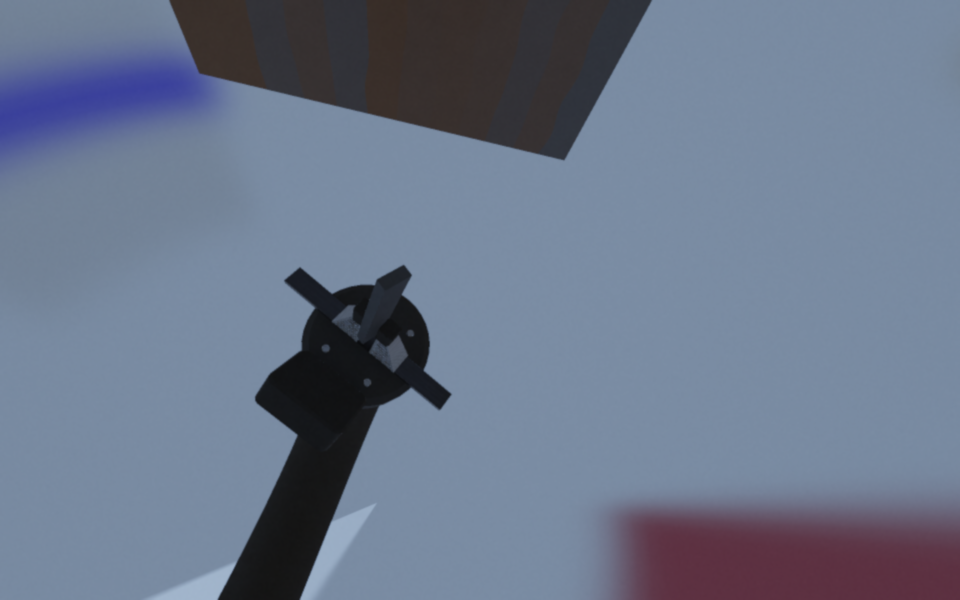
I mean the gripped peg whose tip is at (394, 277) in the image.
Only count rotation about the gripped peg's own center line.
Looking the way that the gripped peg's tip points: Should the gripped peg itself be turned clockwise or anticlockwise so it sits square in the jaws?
clockwise
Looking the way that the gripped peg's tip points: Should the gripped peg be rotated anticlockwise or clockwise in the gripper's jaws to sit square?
clockwise
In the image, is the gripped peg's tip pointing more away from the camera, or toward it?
toward
